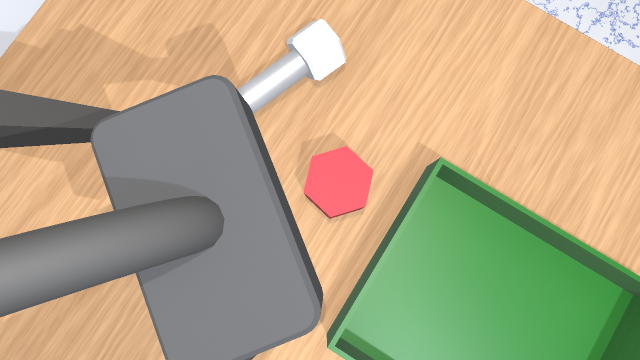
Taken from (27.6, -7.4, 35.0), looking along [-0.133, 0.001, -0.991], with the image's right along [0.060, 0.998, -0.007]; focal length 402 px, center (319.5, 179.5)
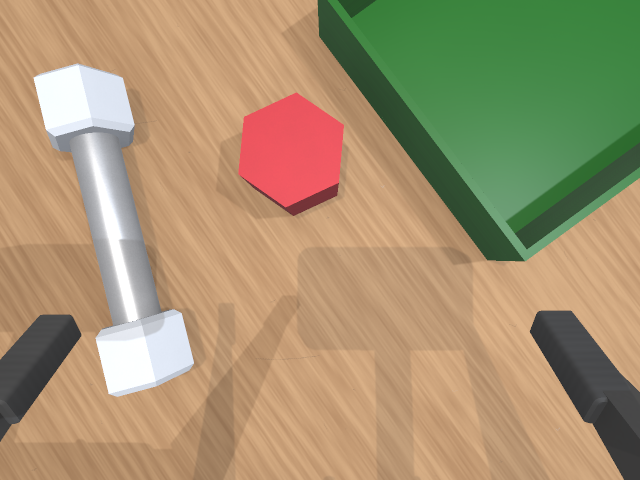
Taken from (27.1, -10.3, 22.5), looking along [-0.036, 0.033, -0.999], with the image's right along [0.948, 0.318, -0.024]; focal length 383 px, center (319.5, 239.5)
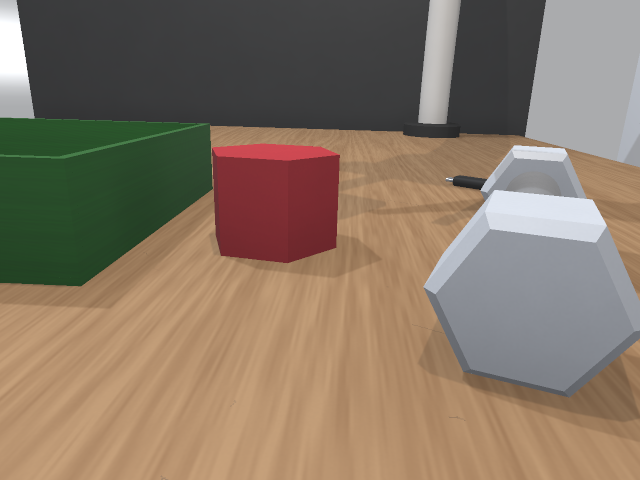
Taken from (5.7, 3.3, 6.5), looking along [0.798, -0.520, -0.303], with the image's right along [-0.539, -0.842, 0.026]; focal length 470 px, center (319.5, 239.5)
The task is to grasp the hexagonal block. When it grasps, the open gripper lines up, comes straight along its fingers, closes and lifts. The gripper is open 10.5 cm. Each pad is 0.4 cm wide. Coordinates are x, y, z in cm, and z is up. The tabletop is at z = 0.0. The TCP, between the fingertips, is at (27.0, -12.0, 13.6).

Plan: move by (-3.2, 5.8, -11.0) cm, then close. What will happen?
It's held firmly, and lifts cleanly.

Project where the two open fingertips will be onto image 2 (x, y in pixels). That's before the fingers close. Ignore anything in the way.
(196, 163) and (394, 160)

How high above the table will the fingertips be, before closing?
2.6 cm
